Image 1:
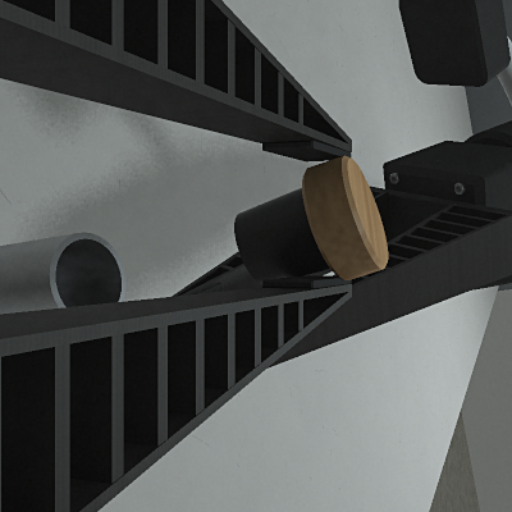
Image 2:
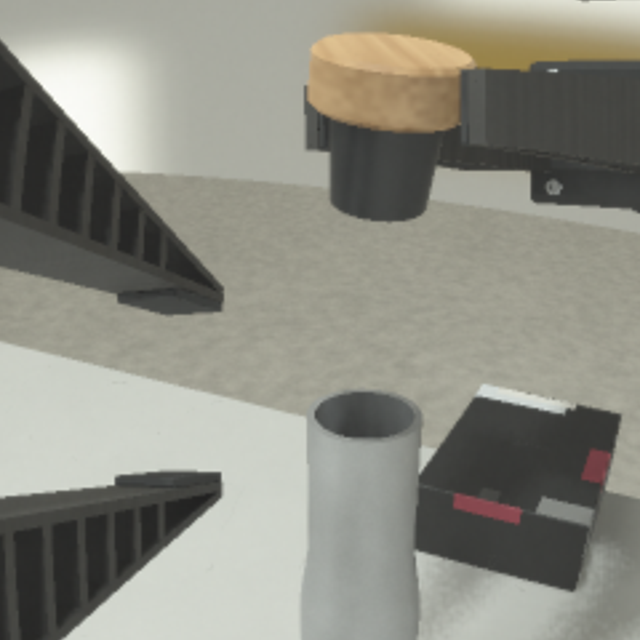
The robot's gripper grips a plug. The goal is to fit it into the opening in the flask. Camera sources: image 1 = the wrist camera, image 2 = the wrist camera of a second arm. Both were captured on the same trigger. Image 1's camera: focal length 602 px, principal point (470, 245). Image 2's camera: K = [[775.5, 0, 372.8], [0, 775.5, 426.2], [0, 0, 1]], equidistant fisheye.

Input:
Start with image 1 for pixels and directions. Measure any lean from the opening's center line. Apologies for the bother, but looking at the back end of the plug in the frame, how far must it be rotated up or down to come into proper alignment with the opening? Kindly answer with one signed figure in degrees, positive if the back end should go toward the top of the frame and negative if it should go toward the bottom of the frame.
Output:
-9.2°

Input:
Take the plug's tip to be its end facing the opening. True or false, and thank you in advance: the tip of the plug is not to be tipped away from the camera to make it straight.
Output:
False

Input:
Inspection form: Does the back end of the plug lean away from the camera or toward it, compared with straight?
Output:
The back end leans 7.5° away from the camera.

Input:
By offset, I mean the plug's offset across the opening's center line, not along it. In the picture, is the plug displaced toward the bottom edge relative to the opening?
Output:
No
